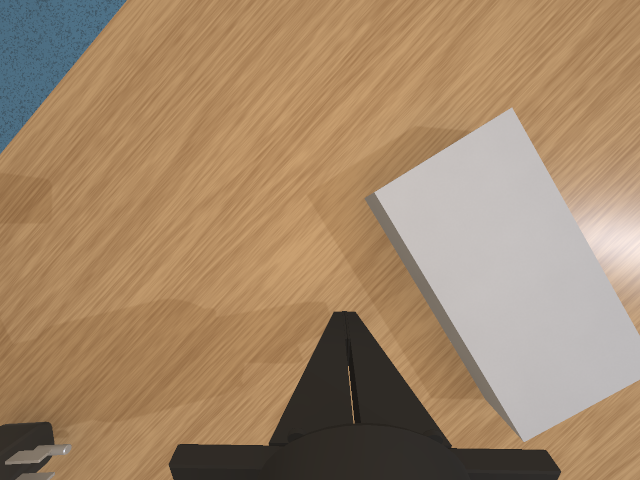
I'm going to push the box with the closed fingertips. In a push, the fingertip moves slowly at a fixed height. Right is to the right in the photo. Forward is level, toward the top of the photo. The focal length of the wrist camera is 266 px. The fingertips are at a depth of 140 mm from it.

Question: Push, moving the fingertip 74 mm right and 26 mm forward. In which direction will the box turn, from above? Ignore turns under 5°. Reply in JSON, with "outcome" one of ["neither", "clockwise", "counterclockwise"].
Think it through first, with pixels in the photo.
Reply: The push goes from (344, 323) to (488, 275).
In the photo, it goes mostly right.
The center of mass is at (496, 275). Projected to the push's height, it's at (491, 273).
The push's line passes through the center of mass.
Pushing right, through the center of mass, slides it with almost no turn.
Answer: {"outcome": "neither"}
